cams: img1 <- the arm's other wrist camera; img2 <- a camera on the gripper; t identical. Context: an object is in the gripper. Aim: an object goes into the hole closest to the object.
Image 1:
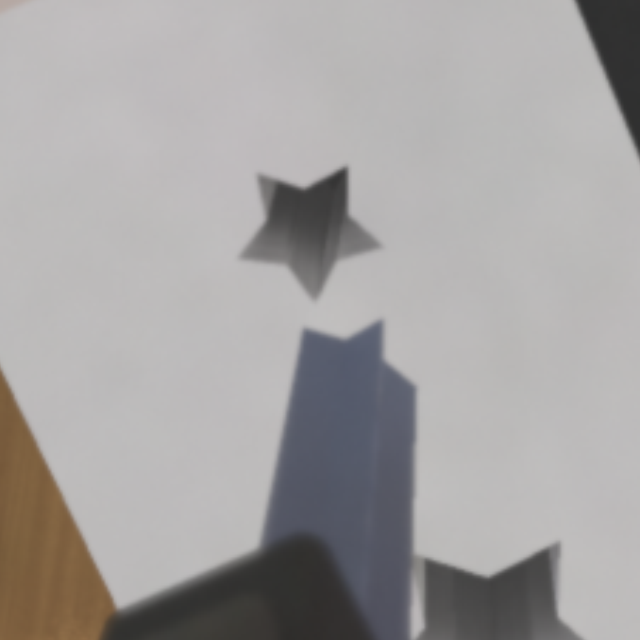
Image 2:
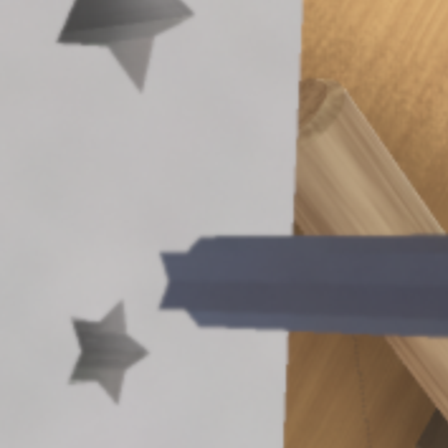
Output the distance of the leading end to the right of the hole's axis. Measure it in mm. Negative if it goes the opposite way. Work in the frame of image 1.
4.3
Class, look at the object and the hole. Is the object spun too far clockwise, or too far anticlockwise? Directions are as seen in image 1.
anticlockwise
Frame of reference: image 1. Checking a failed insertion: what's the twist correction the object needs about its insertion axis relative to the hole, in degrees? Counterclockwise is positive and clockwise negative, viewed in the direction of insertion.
-2.2°
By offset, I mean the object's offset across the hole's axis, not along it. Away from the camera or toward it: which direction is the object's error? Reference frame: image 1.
Away from the camera.
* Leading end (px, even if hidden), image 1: (350, 372)
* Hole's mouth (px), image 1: (308, 229)
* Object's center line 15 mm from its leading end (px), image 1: (339, 465)
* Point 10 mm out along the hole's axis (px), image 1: (299, 273)
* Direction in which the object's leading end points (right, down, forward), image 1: [0.00, -0.19, 0.98]
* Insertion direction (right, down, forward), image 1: [0.00, -0.19, 0.98]
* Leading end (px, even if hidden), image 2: (185, 281)
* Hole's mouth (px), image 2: (106, 351)
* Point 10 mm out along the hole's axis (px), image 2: (174, 355)
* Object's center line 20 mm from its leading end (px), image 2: (342, 284)
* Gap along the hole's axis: 12.0 mm
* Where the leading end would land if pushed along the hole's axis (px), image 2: (103, 279)
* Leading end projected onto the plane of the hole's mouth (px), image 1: (356, 311)
